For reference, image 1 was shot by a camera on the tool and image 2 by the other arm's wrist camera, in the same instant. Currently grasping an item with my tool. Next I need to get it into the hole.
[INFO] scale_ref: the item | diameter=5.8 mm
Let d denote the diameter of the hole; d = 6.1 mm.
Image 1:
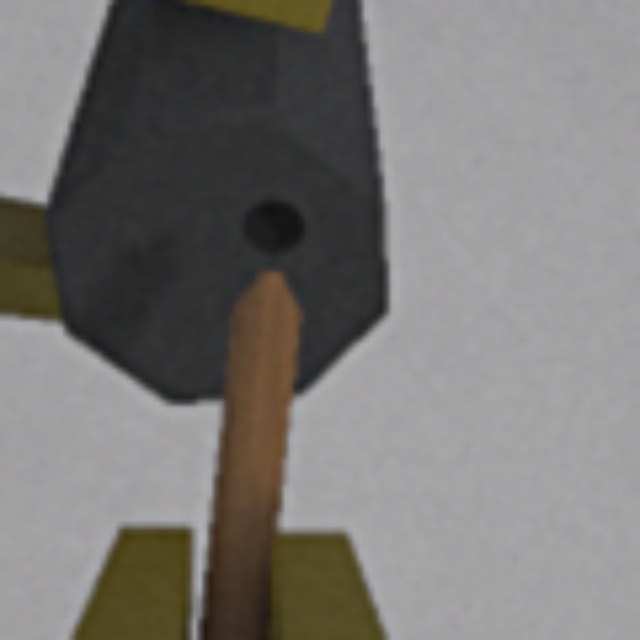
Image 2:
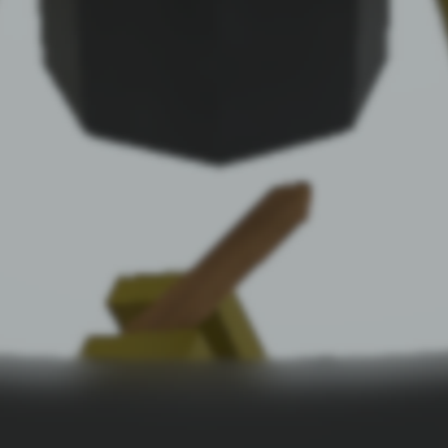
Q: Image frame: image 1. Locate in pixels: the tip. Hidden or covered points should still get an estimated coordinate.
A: (271, 275)
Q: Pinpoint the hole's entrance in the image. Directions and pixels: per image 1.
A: (274, 227)
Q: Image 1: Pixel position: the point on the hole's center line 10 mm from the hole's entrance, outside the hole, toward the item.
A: (273, 279)
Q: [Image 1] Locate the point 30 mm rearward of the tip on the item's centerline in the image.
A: (235, 615)
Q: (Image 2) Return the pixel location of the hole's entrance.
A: (271, 55)
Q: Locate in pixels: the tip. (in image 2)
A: (308, 185)
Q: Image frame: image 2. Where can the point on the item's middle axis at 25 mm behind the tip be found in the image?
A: (185, 304)
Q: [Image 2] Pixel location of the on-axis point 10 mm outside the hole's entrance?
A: (270, 130)
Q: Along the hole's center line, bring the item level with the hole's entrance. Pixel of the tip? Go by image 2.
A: (311, 60)
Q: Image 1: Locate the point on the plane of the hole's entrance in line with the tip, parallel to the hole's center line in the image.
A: (273, 187)
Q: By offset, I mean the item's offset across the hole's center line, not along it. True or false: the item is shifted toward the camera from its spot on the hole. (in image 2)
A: True
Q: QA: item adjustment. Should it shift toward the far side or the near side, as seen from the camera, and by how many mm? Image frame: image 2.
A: Far side, 1.1 mm
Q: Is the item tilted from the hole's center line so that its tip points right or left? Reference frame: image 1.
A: right
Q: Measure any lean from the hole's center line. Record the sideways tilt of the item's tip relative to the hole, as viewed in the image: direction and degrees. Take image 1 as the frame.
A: Right, 5°
